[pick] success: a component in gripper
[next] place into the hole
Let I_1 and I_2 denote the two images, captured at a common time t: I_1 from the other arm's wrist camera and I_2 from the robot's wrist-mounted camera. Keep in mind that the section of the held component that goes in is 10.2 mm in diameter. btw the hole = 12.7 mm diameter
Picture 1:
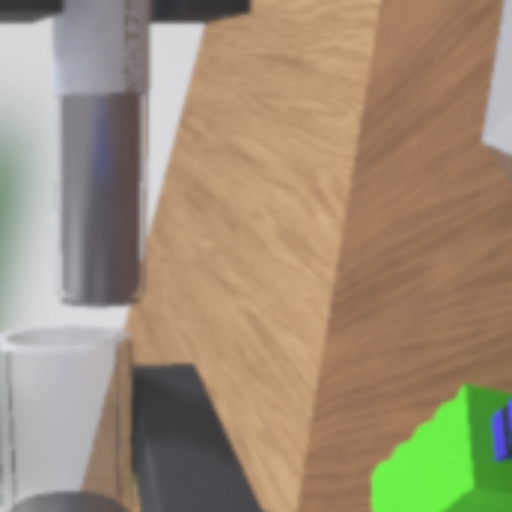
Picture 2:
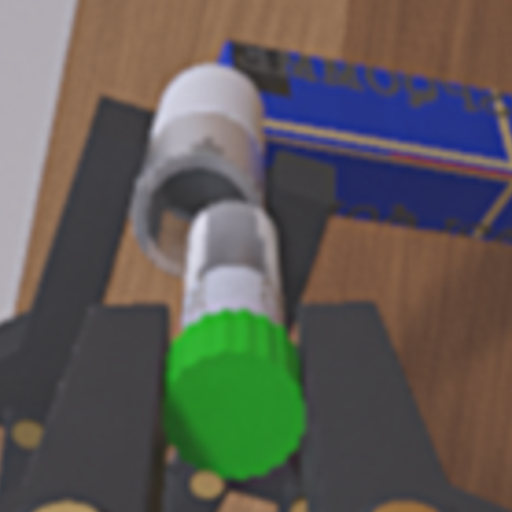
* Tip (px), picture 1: (100, 300)
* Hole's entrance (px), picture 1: (61, 336)
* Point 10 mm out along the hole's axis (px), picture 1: (58, 248)
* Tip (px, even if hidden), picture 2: (232, 240)
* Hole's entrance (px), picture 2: (197, 218)
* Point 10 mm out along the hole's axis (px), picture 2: (194, 245)
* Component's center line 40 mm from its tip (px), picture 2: (233, 389)
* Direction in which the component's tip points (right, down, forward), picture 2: [0.03, -0.45, 0.89]
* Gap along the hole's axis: 3.9 mm
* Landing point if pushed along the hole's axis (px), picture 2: (233, 229)
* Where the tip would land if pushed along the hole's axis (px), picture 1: (101, 334)

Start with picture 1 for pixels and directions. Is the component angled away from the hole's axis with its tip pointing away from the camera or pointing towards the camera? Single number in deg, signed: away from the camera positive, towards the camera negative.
+0.6

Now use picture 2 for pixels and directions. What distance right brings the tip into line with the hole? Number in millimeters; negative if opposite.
-4.4

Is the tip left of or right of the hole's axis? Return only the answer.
Right
